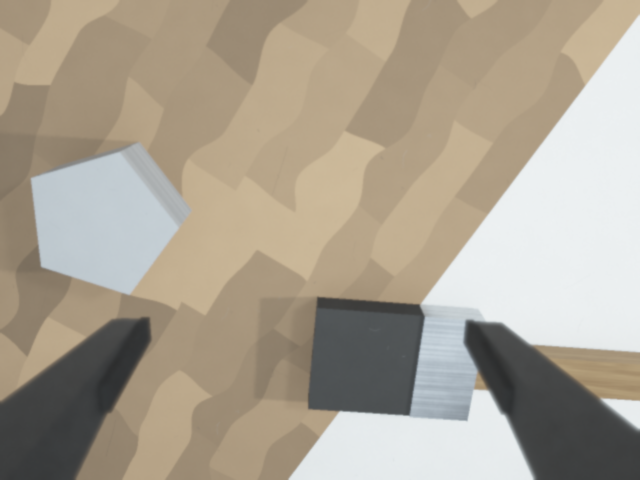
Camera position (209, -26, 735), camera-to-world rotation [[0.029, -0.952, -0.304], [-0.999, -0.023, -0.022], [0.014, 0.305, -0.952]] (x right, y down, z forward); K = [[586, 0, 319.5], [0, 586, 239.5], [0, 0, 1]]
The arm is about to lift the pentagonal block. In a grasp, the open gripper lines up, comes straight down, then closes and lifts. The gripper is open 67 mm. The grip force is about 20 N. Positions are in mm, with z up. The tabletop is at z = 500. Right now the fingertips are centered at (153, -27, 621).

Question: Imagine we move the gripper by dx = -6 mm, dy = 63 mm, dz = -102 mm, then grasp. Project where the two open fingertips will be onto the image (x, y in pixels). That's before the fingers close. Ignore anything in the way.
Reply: (54, 219) and (231, 221)

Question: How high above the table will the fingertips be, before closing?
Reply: 19 mm

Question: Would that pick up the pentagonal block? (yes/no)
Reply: no

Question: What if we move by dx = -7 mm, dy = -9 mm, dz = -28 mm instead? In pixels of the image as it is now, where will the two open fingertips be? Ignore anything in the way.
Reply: (214, 303) and (467, 305)

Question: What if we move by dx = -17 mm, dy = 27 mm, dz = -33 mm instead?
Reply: (86, 329) and (329, 331)

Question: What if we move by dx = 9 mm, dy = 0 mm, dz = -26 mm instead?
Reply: (175, 247) and (442, 250)

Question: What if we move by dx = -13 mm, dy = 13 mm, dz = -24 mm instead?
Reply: (127, 330) and (385, 332)
